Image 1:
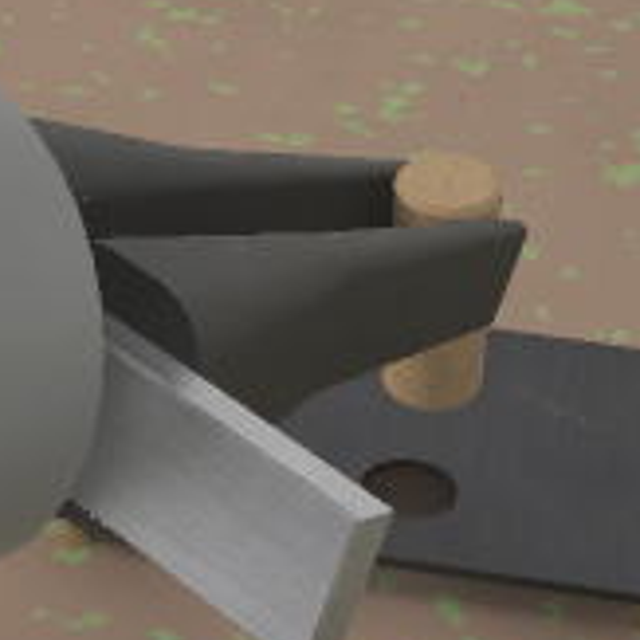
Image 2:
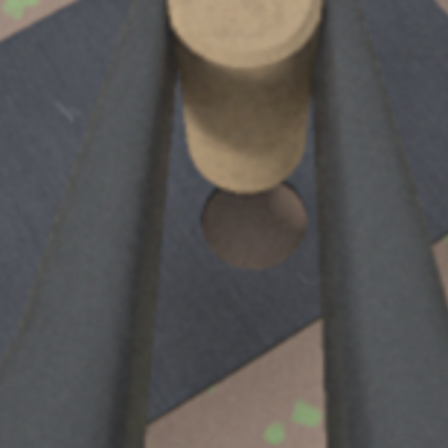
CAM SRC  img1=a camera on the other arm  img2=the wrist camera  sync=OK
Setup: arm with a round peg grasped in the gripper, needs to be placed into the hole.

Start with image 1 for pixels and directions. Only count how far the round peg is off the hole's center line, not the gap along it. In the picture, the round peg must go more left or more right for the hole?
More left

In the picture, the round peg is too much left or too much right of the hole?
Too much right

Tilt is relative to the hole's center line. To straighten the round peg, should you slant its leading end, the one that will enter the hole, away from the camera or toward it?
toward

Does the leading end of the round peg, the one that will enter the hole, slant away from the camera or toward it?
away

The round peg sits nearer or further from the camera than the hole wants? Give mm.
Further, 2.8 mm.

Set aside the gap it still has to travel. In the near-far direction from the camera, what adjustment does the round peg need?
Move it nearer the camera.

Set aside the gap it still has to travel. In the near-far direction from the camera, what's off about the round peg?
It's too far from the camera.
